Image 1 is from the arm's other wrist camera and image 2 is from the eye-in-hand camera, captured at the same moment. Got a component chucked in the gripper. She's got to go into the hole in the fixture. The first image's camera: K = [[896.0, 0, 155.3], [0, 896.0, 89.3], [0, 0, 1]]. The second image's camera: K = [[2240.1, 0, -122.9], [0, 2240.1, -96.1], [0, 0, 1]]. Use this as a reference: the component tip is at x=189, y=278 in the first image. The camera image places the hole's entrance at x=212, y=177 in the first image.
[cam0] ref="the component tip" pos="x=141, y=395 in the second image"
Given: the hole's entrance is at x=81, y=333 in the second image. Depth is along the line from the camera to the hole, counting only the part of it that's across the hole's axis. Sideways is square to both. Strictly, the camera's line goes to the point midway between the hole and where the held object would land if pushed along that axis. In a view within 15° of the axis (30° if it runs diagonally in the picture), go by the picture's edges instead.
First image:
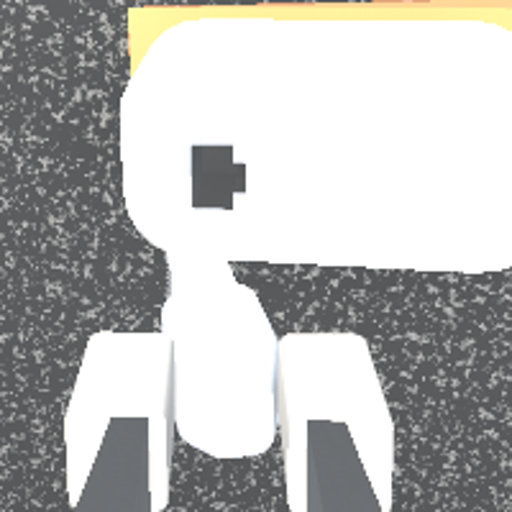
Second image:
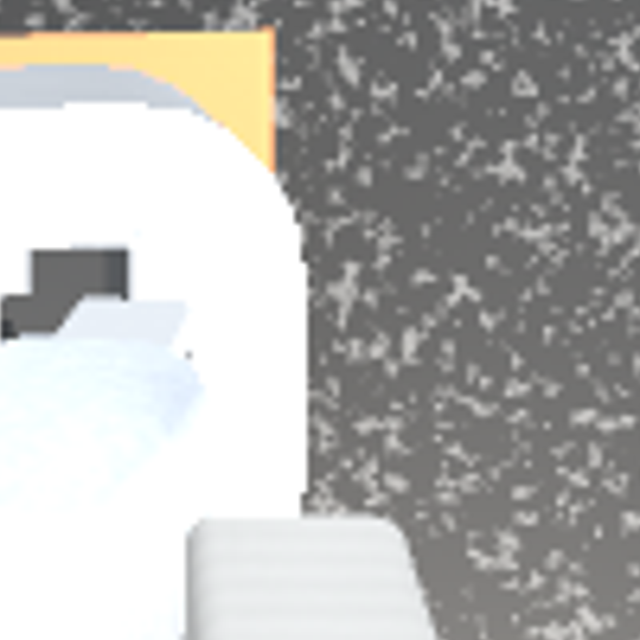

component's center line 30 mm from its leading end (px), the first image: x=235, y=409
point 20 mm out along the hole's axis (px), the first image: x=197, y=232
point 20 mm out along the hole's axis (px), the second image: x=121, y=416
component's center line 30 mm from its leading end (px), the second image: x=30, y=591
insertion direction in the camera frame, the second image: [-0.03, -0.07, 1.00]
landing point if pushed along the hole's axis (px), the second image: x=82, y=283
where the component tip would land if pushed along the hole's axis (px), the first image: x=211, y=195
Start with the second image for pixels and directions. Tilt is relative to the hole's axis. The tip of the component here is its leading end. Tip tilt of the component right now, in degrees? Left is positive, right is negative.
-17°
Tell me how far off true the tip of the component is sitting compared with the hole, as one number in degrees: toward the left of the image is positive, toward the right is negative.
-17°
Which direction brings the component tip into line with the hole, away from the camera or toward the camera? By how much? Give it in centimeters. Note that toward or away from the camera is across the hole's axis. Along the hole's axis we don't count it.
away, 0.32 cm
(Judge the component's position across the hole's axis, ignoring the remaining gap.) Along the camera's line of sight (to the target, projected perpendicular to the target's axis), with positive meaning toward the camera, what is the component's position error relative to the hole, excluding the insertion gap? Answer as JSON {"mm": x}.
{"mm": 3.2}
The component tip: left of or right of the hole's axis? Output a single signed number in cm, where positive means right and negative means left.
0.16
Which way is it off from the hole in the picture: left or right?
Right
